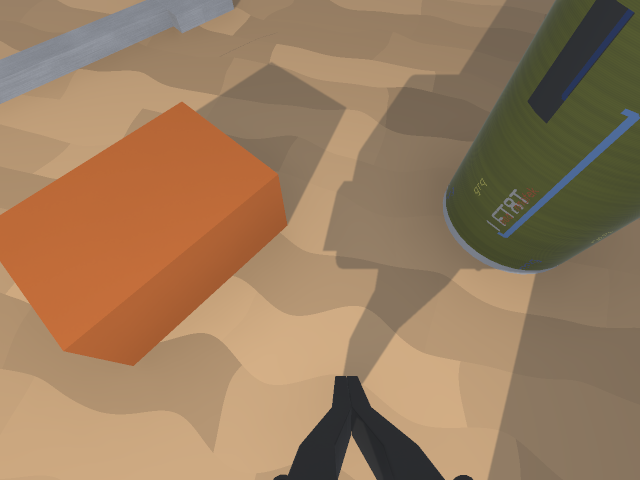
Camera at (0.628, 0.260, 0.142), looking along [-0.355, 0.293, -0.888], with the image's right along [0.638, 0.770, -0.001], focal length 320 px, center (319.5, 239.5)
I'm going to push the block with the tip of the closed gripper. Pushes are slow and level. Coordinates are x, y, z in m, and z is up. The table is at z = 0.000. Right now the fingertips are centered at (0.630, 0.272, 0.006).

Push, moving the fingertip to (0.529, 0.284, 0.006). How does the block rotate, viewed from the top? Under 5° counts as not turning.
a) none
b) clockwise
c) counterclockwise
c

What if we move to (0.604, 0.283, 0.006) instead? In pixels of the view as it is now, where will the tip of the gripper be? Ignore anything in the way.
(326, 317)

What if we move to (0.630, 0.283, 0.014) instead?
(371, 365)
